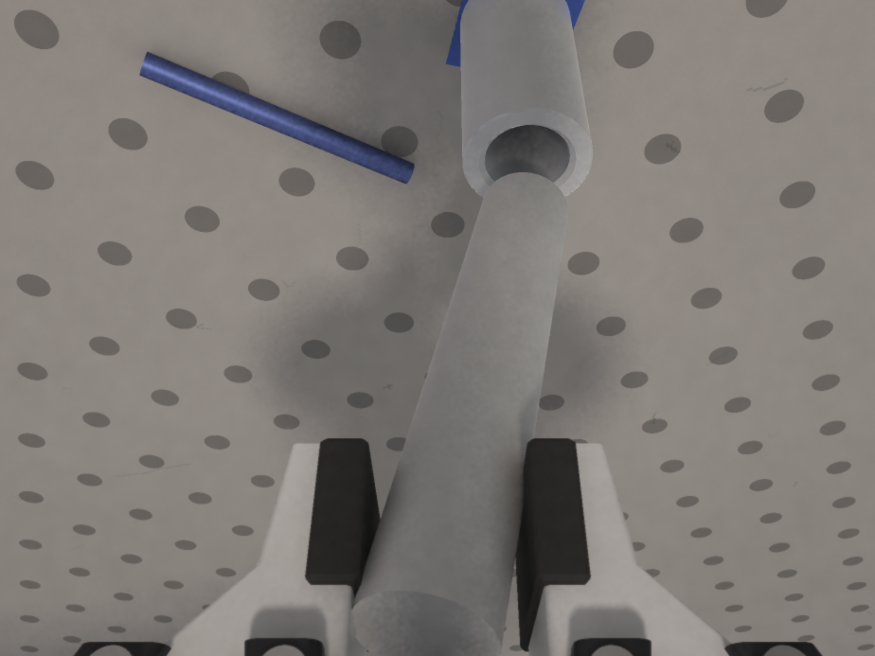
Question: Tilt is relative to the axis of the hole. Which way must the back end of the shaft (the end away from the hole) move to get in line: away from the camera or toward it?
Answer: Away from the camera

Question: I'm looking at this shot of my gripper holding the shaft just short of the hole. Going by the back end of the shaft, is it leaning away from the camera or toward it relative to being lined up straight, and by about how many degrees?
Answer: Toward the camera, 15°

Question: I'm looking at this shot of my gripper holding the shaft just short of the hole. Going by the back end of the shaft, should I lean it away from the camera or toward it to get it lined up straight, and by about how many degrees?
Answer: Away from the camera, 15°

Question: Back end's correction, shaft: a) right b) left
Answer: a

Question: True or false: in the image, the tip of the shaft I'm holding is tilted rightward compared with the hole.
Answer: True

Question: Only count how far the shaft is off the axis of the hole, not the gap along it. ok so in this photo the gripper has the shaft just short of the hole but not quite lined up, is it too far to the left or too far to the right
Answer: too far to the left

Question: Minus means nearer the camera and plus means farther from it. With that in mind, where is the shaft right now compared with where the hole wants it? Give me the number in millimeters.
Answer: +2.0 mm

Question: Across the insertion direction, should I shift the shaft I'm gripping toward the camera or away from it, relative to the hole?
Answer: I should shift it toward the camera.

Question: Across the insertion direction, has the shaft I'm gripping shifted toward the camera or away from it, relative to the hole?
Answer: It has shifted away from the camera.
